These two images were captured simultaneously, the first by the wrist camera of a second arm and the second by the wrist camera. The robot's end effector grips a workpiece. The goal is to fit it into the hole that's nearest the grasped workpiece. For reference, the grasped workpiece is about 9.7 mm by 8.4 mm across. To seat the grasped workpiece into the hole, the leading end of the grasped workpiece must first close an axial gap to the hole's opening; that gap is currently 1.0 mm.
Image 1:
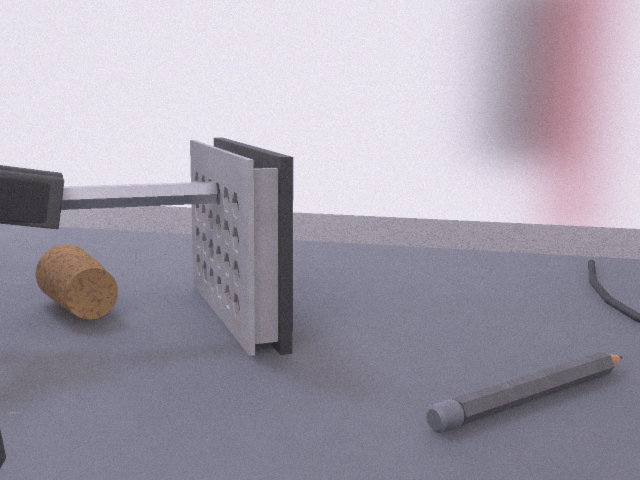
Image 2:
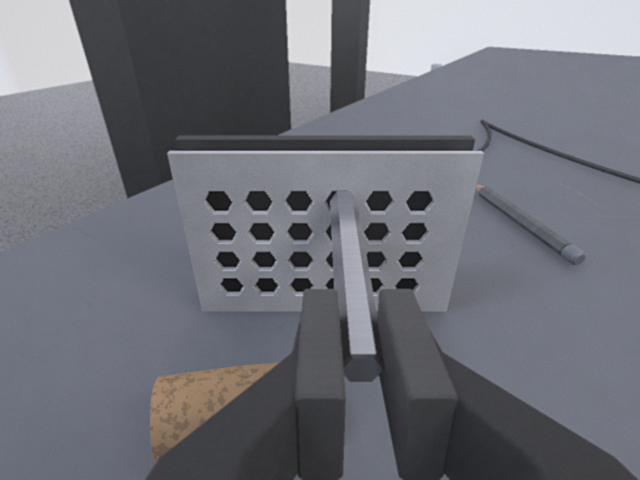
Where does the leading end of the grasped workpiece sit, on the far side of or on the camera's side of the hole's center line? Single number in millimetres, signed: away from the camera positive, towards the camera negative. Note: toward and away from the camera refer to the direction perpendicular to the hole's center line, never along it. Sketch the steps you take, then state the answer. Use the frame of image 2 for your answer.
Image 2: leading end at (343, 200), hole at (339, 202)
Image 1: leading end at (216, 192), hole at (217, 194)
Let g be the gap along the axis, d the offset away from image 2's camera, and s the offset to the right in image 2
s ≈ 1.6 mm
In image 2 it looks -0.5 mm out along the axis: 0.46 g + 0.89 d - 0.01 s = -0.5
In image 1 it looks 0.6 mm out along the axis: 0.98 g + 0.01 d - 0.22 s = 0.6
Solving: g = 1.0 mm, d = -1.1 mm
=> -1.1
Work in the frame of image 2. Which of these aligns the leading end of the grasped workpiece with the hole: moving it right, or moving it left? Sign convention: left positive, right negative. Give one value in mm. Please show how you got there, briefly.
Leading end at (343, 200), hole at (339, 202)
Gap along the axis ≈ 1.0 mm
Pushed straight in, it lands at (343, 199)
Its miss has a component of 4.4 px right
Scale that way ≈ 2.77 px/mm
Offset = 4.4 / 2.77 = 1.6 mm
=> 1.6
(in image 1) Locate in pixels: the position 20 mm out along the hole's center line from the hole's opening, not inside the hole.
(168, 196)
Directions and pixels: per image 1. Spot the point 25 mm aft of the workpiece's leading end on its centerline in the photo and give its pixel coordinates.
(154, 194)
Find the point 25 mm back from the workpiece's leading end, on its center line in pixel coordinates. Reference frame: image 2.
(347, 238)
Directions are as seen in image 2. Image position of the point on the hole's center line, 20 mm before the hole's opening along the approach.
(341, 231)
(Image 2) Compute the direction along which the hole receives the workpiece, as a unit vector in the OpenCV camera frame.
[0.00, -0.54, 0.84]
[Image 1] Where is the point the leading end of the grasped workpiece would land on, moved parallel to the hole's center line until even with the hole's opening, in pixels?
(218, 192)
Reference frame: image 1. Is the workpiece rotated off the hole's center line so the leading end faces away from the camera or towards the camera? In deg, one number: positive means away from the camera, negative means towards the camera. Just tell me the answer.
0
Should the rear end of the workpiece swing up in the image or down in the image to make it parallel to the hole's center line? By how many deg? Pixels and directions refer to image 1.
0 degrees
